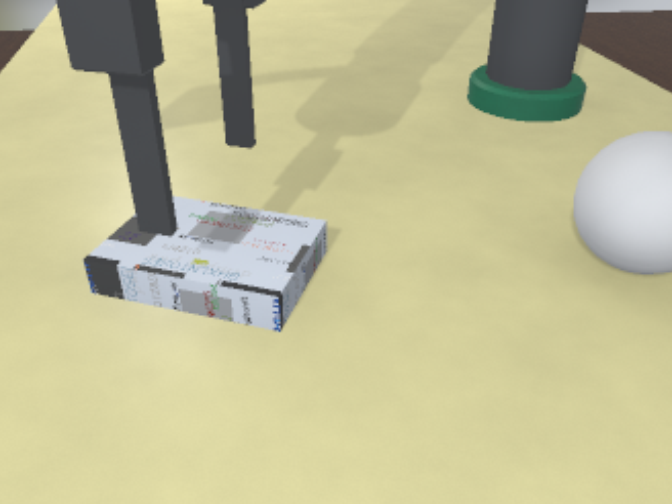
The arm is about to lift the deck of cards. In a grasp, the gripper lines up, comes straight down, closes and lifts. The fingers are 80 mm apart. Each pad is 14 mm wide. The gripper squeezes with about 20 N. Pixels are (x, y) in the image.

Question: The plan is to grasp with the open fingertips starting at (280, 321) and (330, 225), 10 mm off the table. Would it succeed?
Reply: Yes.
